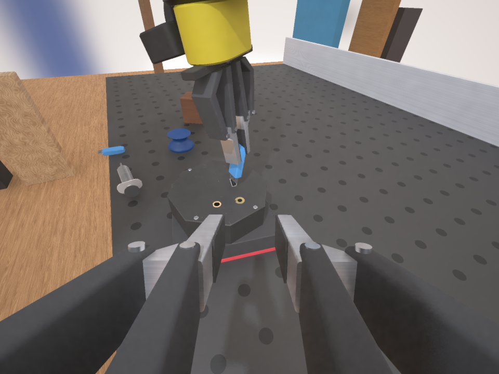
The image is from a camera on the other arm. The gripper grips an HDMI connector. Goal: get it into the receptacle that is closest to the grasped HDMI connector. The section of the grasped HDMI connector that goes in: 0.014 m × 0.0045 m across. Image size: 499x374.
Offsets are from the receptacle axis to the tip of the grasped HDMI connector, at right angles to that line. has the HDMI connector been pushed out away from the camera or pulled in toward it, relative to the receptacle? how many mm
pulled in toward the camera, 5.7 mm
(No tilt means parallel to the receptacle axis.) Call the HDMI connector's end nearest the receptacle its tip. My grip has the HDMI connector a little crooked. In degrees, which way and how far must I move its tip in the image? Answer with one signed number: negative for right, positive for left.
-8°
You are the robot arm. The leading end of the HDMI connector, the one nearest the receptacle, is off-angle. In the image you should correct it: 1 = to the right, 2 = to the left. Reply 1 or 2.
1
